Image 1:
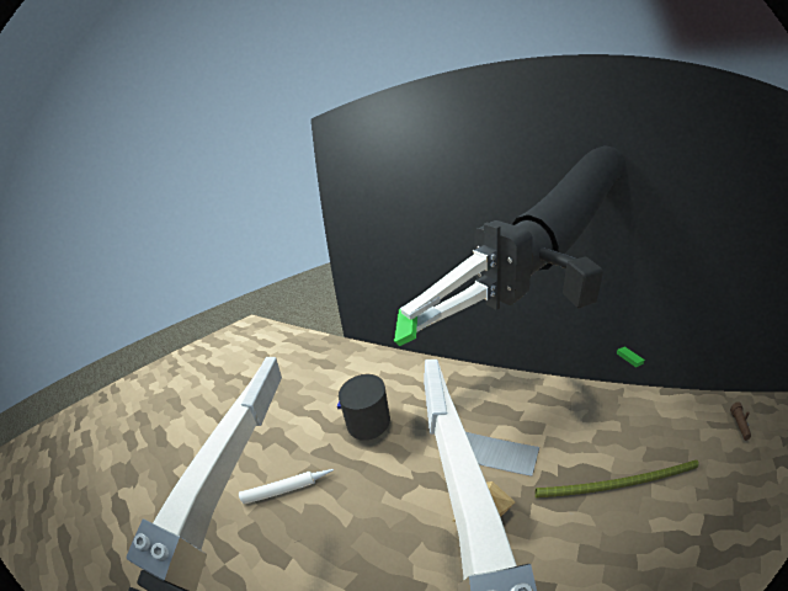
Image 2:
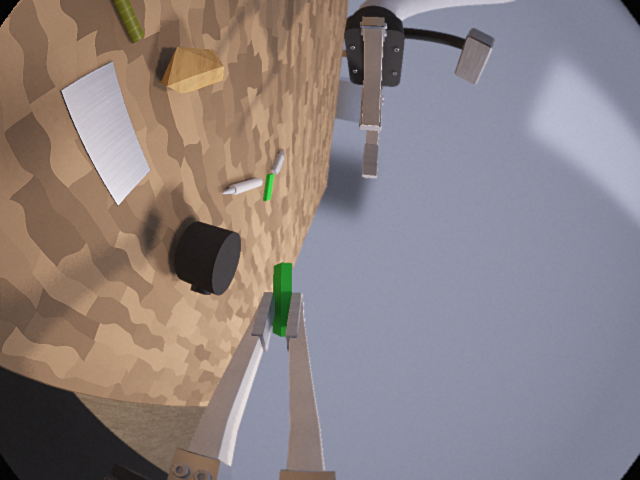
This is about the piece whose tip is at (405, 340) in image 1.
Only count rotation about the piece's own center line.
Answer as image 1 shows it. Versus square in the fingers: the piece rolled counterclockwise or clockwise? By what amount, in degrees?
27° counterclockwise
